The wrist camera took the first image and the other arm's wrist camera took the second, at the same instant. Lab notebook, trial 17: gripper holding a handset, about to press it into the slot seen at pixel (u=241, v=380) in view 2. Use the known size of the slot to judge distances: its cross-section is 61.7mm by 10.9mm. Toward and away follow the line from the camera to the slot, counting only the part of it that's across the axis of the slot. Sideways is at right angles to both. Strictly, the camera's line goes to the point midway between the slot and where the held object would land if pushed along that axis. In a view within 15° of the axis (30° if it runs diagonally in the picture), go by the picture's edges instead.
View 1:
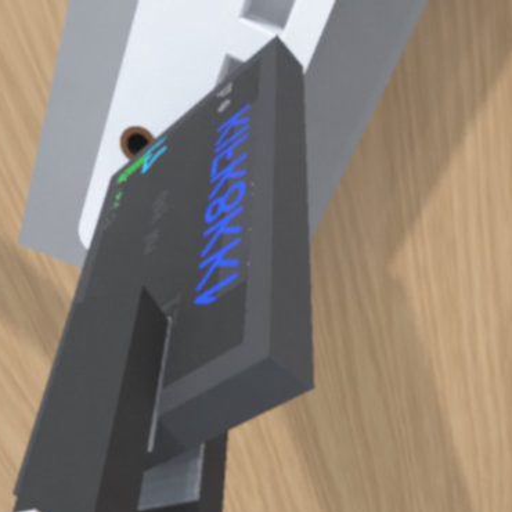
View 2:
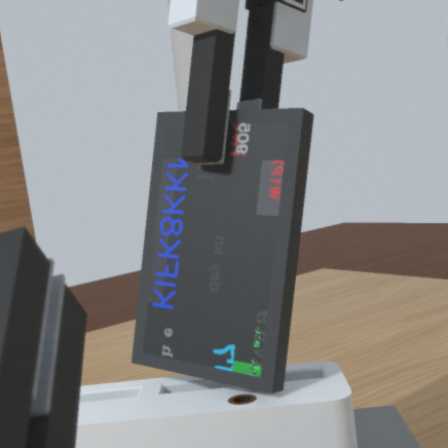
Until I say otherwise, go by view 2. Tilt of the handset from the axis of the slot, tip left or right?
left
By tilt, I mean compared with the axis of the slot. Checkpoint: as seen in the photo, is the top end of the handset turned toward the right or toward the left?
right
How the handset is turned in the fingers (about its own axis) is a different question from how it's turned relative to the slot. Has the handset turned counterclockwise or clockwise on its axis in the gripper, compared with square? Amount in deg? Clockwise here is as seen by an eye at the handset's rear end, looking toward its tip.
counterclockwise, 19°
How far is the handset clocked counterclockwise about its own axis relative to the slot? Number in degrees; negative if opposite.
-28
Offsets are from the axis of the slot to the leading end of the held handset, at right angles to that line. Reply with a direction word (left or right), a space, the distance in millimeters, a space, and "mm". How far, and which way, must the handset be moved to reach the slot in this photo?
right 14.0 mm
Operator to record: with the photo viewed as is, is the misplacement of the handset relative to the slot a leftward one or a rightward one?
Leftward
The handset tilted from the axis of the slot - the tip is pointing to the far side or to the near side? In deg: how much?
near side, 8°
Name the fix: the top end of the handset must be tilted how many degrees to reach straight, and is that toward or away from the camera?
8 degrees toward the camera
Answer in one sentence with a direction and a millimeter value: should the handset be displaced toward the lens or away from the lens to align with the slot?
It should be displaced 5.3 mm away from the lens.
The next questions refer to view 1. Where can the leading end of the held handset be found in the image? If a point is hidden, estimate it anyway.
(200, 124)
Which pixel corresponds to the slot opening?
(207, 174)
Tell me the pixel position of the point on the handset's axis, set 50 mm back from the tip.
(179, 248)
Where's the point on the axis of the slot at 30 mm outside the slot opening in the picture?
(188, 213)
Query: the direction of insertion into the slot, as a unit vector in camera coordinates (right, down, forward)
[0.07, -0.54, 0.84]
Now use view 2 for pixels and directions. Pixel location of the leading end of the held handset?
(203, 376)
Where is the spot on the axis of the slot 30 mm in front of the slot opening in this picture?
(231, 305)
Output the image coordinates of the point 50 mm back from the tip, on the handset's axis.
(217, 244)
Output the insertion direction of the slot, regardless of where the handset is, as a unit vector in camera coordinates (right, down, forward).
[0.14, 0.98, 0.16]
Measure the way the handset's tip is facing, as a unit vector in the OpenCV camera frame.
[-0.10, 0.99, 0.03]
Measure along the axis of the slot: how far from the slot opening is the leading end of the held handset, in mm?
5.3 mm
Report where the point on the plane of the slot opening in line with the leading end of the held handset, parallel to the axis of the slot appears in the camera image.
(205, 389)
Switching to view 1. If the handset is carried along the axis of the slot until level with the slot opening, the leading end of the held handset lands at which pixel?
(203, 119)
